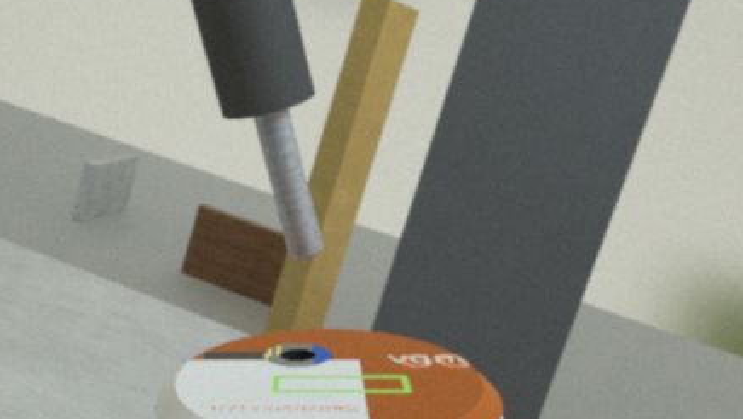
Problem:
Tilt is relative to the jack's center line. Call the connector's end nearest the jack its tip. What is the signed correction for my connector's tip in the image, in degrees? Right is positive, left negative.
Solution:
-13°

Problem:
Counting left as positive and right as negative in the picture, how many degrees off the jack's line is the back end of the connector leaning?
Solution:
13°

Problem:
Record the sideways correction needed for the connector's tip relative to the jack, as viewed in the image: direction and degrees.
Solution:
Left, 13°

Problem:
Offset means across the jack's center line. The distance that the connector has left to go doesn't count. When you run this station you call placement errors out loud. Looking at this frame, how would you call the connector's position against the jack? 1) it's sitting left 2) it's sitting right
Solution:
2

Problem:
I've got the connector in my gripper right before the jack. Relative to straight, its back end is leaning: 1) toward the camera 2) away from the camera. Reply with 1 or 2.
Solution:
1
